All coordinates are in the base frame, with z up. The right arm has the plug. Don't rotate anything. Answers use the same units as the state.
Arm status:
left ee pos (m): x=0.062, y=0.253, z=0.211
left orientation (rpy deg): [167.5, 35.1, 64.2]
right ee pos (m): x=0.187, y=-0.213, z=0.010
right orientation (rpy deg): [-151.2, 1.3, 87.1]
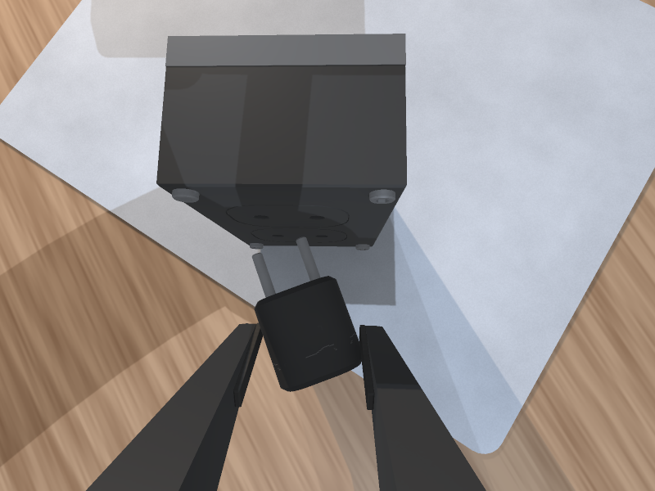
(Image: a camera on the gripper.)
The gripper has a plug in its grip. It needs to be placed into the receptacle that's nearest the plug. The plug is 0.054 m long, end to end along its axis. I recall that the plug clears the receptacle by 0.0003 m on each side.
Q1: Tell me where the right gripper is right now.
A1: x=0.187, y=-0.213, z=0.010

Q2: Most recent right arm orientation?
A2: [-151.2, 1.3, 87.1]
